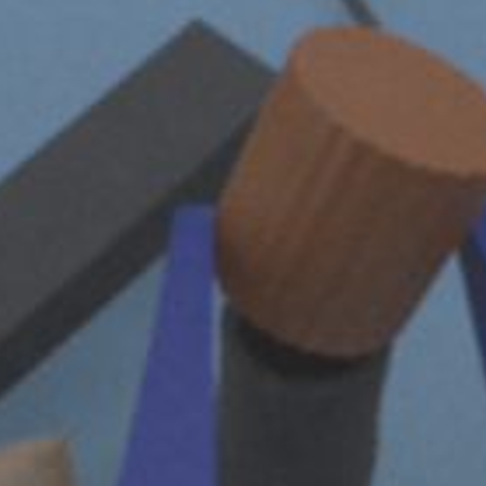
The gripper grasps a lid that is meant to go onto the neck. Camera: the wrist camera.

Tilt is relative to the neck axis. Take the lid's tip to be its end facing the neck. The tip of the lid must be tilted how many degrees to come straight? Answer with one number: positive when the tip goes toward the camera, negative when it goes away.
-12°

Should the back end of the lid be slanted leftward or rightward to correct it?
It should be slanted leftward.

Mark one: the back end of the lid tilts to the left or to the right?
right

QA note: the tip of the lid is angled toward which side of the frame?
Left

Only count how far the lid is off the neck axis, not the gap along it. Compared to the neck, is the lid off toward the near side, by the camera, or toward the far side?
Toward the far side, 1.7 mm.

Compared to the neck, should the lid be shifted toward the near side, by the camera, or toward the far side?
Toward the near side, 1.7 mm.

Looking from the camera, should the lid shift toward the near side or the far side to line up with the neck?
Near side

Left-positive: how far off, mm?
0.8 mm

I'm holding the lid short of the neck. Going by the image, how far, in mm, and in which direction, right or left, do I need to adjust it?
0.8 mm, right
